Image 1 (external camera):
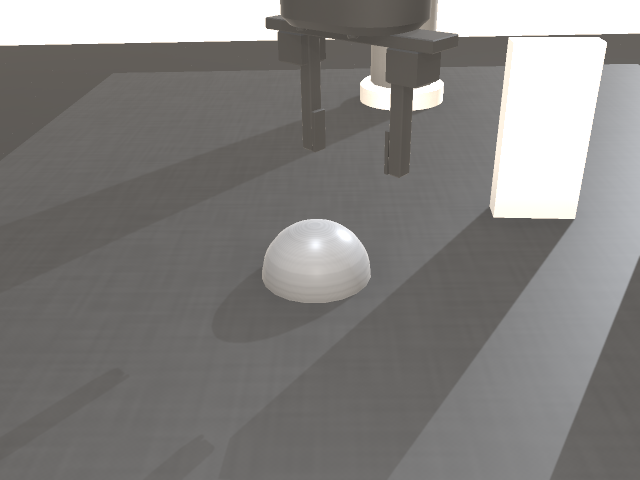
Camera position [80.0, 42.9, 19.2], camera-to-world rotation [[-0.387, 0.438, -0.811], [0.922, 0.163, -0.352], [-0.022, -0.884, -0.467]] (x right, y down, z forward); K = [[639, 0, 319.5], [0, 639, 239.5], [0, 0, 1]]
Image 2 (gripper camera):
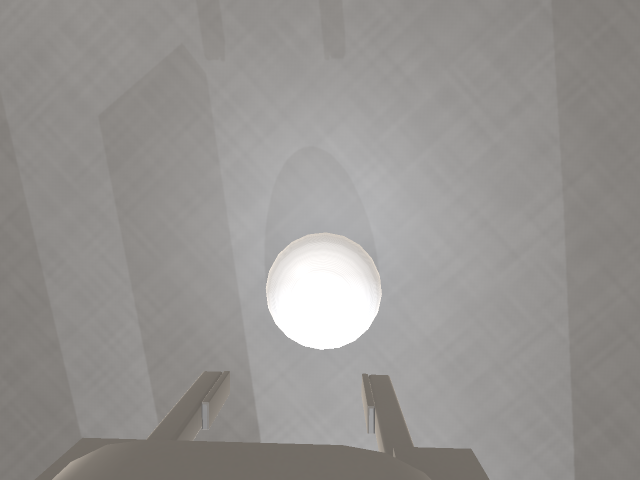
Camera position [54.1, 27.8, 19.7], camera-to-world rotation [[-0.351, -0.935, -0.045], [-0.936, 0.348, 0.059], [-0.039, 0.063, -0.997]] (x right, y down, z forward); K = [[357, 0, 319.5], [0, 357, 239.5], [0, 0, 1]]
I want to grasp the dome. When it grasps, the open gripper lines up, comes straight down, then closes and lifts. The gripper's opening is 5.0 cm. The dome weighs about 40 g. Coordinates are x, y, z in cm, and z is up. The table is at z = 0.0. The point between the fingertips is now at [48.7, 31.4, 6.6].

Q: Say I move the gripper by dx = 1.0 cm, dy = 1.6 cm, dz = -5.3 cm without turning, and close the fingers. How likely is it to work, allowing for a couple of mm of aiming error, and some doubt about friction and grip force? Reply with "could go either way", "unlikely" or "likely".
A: unlikely

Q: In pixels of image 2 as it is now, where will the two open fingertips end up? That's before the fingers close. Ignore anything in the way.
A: [224, 329] and [318, 331]
